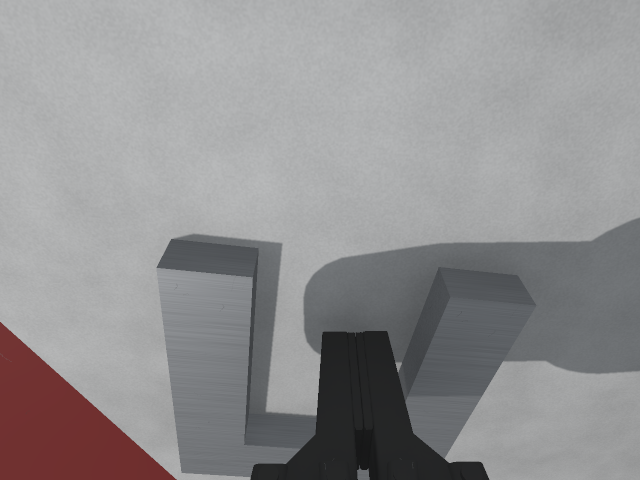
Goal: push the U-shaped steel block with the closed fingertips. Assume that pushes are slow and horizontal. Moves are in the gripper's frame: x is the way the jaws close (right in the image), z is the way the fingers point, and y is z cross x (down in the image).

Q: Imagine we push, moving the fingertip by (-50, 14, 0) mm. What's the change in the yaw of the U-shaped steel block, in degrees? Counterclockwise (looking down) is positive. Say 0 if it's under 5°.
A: 14
